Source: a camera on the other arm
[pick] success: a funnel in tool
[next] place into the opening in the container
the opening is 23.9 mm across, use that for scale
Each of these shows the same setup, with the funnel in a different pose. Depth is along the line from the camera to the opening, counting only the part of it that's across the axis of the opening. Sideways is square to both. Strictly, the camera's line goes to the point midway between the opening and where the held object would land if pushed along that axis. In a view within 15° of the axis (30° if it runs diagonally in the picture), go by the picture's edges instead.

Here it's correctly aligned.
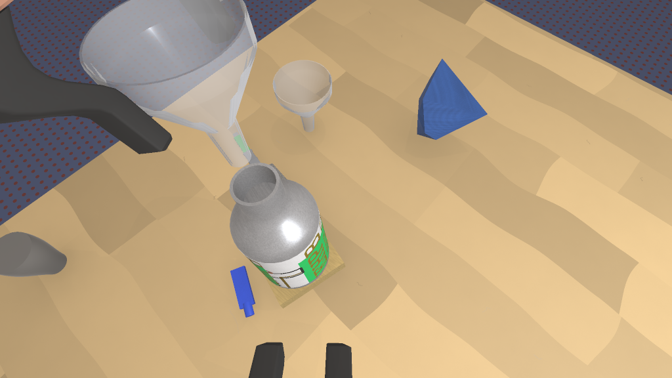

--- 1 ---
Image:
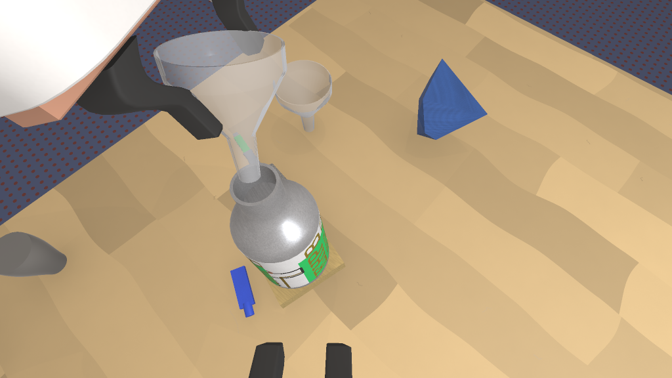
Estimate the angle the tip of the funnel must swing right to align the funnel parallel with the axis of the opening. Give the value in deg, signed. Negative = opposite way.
14

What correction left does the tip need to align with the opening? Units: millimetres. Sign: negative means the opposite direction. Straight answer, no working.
0

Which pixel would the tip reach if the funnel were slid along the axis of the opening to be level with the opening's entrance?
(252, 180)

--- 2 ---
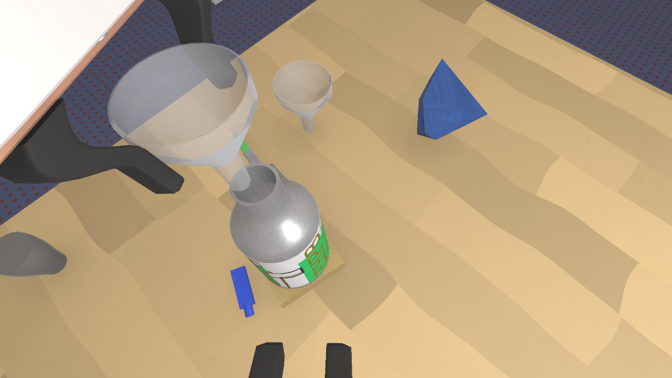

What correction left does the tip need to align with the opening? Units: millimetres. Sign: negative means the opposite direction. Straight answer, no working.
-6

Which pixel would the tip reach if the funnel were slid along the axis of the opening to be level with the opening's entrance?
(241, 184)

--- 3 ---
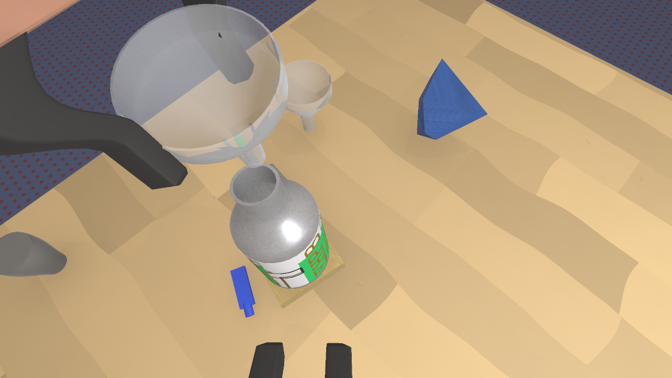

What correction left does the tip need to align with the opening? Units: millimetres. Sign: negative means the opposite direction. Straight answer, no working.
6

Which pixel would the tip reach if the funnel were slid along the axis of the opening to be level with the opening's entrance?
(265, 178)

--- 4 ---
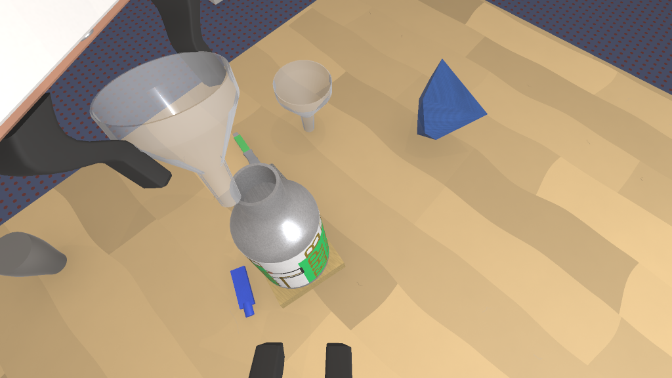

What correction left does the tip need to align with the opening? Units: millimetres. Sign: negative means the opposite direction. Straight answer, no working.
-15

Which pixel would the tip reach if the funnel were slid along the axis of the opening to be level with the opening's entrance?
(232, 201)

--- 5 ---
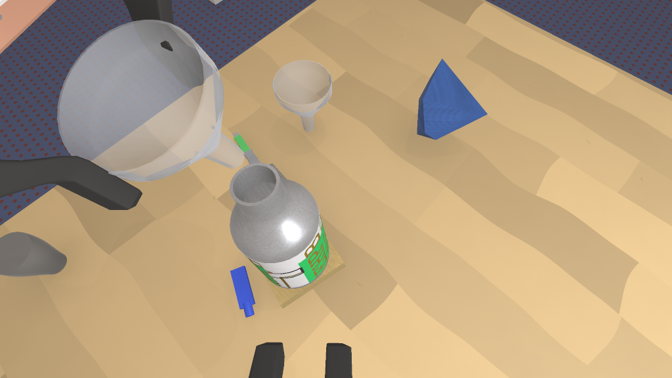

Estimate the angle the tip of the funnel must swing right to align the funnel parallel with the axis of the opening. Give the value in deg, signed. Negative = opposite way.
-14

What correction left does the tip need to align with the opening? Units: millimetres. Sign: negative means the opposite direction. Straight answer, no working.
-2

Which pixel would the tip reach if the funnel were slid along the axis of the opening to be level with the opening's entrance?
(245, 177)

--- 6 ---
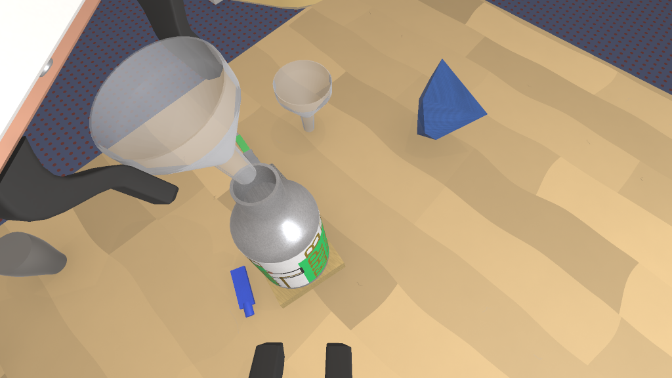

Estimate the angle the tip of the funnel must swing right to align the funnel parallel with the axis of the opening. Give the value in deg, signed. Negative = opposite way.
-10

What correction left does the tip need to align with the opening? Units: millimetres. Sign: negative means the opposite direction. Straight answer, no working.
-1

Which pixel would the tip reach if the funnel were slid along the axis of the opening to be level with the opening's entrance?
(251, 182)
